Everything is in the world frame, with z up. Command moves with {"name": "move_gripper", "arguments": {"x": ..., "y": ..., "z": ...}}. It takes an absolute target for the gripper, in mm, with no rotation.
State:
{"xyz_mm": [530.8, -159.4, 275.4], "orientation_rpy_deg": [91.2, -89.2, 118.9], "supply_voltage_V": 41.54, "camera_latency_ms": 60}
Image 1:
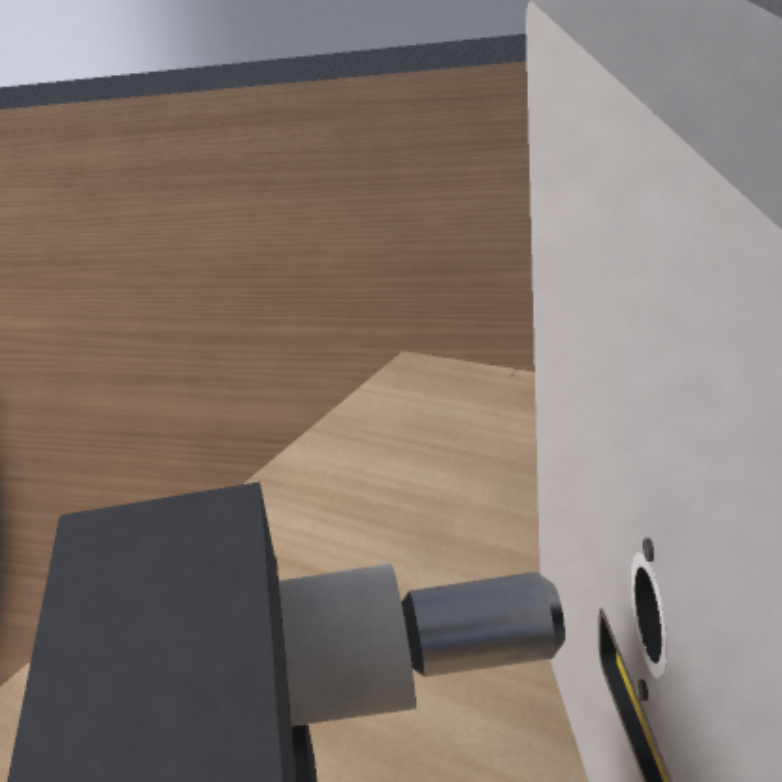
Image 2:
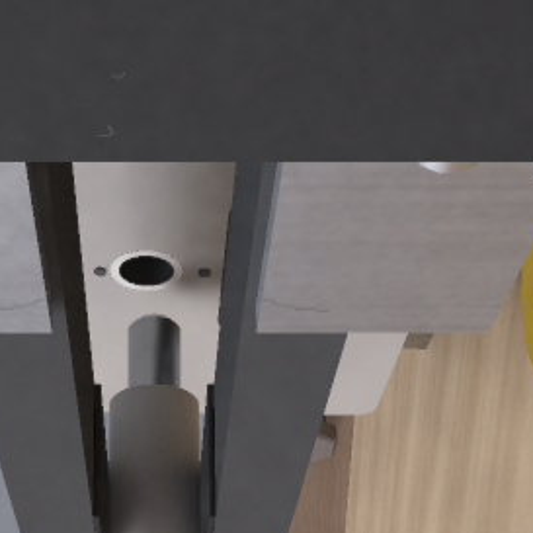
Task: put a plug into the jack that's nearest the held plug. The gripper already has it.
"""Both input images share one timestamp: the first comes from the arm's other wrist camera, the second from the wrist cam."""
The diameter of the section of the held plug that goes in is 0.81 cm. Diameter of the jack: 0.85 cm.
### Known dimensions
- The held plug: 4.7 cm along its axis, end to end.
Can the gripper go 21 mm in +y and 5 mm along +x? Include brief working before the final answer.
Now at [530.8, -159.4, 275.4]
Move by [5.0, 21.0, 0.0]
x: 530.8 + 5.0 = 535.8
y: -159.4 + 21.0 = -138.4
z: 275.4 + 0.0 = 275.4
Answer: {"name": "move_gripper", "arguments": {"x": 535.8, "y": -138.4, "z": 275.4}}
